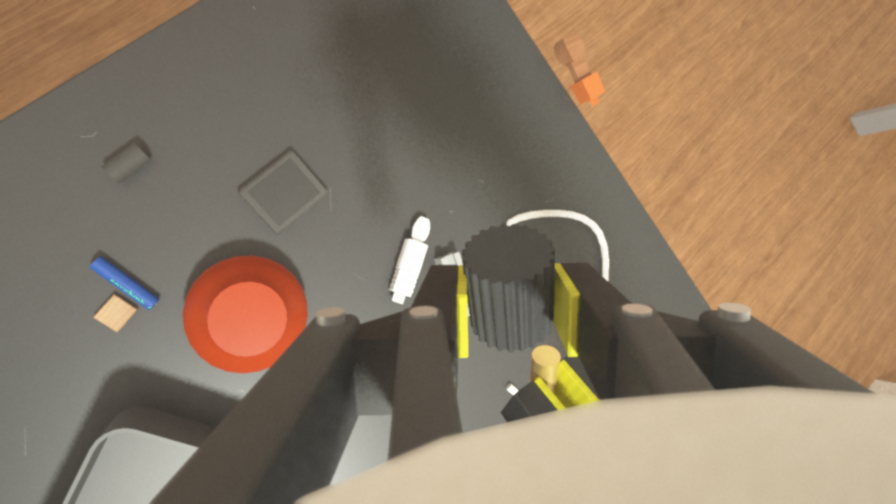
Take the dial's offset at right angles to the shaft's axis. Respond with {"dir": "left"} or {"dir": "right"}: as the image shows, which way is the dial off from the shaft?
{"dir": "left"}

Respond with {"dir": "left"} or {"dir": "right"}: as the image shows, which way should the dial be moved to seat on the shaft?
{"dir": "right"}

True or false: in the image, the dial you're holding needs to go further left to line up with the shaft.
False

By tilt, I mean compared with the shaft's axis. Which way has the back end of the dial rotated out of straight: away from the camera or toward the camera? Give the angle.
Toward the camera, 4°

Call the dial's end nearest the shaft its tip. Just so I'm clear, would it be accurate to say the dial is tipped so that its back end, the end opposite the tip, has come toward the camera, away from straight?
Yes

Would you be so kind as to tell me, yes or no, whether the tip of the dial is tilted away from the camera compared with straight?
Yes

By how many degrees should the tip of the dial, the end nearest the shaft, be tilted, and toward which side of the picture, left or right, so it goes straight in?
4° to the left

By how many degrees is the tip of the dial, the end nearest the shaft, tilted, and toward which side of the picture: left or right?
4° to the right
